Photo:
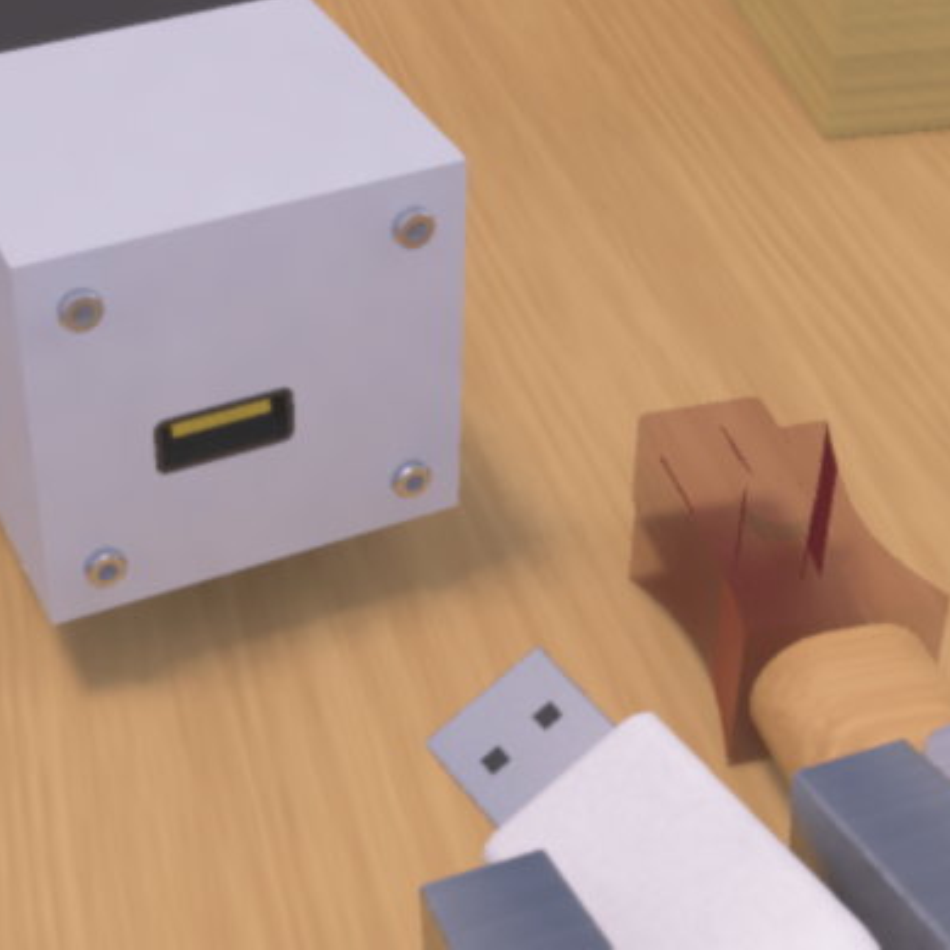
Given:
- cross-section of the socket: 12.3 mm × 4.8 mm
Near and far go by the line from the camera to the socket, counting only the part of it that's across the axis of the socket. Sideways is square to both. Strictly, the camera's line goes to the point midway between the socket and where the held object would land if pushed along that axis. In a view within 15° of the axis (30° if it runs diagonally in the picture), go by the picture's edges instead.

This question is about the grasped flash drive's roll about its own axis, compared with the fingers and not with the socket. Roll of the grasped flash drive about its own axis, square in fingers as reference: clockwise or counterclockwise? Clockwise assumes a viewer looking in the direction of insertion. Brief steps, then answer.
Across its tip, its midline runs from [431, 754] to [545, 656]
Square in the fingers, that would run from [425, 734] to [549, 677]
So it's rolled about 26° counterclockwise
Answer: counterclockwise

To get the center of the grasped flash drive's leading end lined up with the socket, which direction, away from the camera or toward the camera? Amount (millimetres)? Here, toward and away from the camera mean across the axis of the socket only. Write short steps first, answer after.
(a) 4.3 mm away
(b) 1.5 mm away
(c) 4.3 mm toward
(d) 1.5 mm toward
Tip at [488, 705], socket at [225, 430]
Gap along the axis ≈ 40.3 mm
Pushed straight in, it lands at [292, 426]
Its miss has a component of 34.5 px away from the camera
Scale that way ≈ 8.02 px/mm
Offset = 34.5 / 8.02 = 4.3 mm
Answer: c

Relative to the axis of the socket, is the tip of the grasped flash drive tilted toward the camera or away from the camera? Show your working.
If it were straight, the grasped flash drive would be seen about 51° from end-on
It's seen about 57° from end-on
Its rear end leans 57 - 51 = 6° away from the camera, so its tip points toward the camera
Answer: toward

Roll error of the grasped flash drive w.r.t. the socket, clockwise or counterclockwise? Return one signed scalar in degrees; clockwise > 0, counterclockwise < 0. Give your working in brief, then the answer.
Across its tip, its midline runs from [431, 754] to [545, 656]
Matched to the socket, that would run from [425, 734] to [549, 677]
So it's rolled about 26° counterclockwise
Answer: -26

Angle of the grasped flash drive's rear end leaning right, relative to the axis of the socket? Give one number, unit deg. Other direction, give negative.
6

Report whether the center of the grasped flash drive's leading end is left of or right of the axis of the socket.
right

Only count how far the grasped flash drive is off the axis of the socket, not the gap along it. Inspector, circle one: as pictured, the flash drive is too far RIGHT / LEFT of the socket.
Right
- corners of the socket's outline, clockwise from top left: [160, 427], [286, 393], [287, 434], [163, 468]
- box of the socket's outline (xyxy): [160, 393, 287, 468]
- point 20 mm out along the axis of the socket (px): [311, 560]
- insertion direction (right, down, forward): [-0.41, -0.53, 0.75]
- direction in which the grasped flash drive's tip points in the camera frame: [-0.53, -0.52, 0.68]
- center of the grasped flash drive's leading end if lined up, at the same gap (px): [413, 715]
